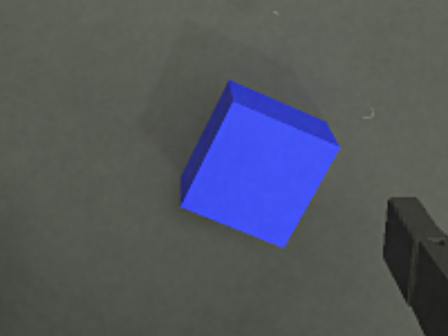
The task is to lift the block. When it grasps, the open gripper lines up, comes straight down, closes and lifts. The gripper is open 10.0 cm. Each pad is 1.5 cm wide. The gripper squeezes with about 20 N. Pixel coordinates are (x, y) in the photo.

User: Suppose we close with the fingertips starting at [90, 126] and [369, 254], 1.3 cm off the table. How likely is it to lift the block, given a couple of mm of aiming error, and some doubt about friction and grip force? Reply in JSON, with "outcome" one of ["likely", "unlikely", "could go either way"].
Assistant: {"outcome": "likely"}
